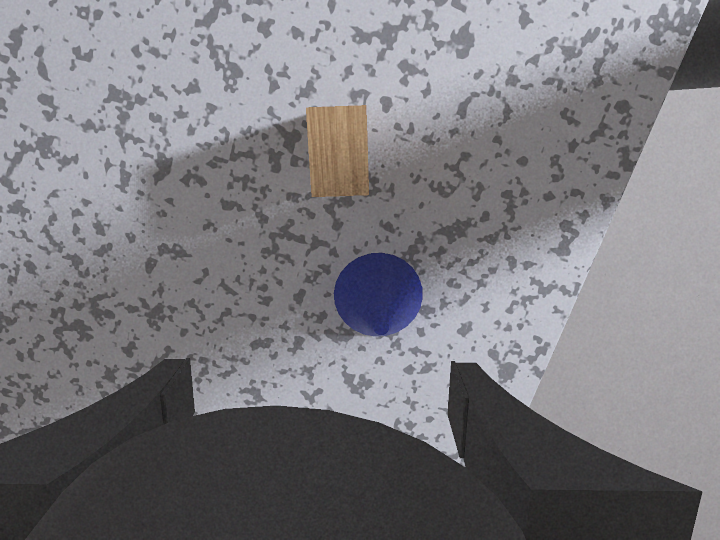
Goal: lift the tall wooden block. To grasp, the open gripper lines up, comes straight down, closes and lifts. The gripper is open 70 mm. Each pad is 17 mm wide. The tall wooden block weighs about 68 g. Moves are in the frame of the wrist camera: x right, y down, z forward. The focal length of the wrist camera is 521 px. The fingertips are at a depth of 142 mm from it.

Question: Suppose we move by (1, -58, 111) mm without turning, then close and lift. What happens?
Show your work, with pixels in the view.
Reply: Open fingertips: (268, 214) and (412, 216)
Their height above the table: 96 mm
Way in: clear.
Between the pads: nothing. They close 4 mm to the side of it.
Answer: The fingers miss it, and close on air.
